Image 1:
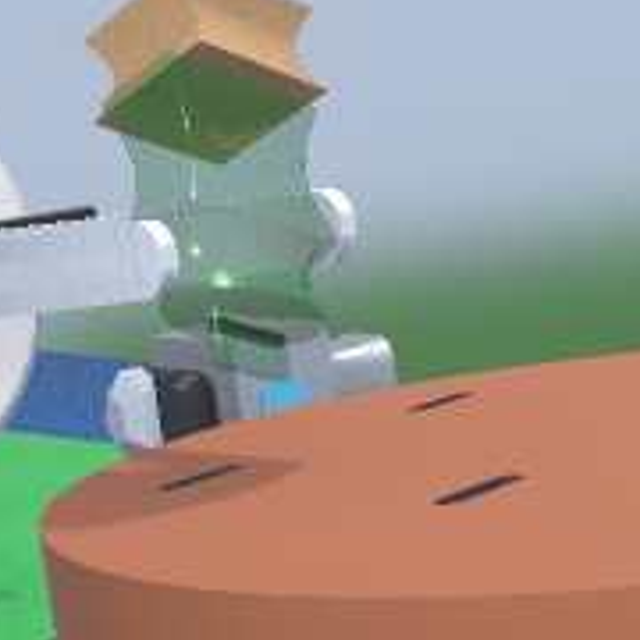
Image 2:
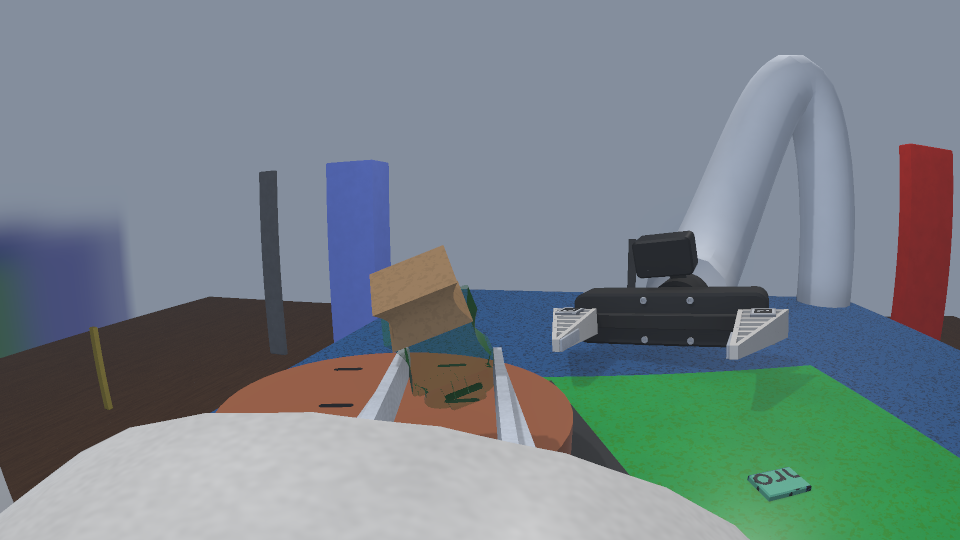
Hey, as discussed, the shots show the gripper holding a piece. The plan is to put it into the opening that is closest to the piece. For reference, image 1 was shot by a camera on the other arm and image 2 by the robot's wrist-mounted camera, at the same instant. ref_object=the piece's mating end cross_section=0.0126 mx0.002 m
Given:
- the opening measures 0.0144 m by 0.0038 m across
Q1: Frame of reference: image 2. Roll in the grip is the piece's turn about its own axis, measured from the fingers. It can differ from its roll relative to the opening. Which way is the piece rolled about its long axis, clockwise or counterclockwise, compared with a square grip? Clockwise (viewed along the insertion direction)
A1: Counterclockwise
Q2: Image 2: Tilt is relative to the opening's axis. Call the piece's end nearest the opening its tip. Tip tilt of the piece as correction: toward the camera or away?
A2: As correction, the tip should be tilted 25.2° toward the camera.
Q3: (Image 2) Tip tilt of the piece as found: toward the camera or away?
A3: As found, the tip is tilted 25.2° away from the camera.
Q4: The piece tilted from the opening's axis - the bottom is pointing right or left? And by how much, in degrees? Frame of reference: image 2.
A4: 17.0° right
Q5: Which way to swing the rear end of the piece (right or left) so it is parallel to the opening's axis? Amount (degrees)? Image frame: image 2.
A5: 17.0° right
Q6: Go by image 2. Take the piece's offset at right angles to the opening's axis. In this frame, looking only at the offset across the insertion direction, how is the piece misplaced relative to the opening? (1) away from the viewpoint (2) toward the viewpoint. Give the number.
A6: 1
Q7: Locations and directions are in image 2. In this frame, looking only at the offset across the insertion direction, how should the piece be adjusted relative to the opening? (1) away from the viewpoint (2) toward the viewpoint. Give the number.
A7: 2
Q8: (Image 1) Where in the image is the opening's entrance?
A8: (201,477)
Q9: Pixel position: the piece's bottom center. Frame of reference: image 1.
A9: (253,372)
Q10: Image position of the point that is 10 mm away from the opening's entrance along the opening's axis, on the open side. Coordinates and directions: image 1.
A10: (190,402)
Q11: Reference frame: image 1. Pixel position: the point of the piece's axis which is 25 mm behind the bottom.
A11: (225,197)
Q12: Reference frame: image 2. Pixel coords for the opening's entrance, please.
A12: (477,454)
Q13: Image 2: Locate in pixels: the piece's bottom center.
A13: (469,402)
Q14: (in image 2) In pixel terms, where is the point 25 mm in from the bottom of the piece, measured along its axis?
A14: (443,349)
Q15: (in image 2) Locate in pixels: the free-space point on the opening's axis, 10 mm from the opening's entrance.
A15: (477,426)
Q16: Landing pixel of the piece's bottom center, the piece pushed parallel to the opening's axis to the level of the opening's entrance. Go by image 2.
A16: (470,438)
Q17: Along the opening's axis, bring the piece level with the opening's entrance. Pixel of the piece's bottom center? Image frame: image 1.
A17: (268,478)
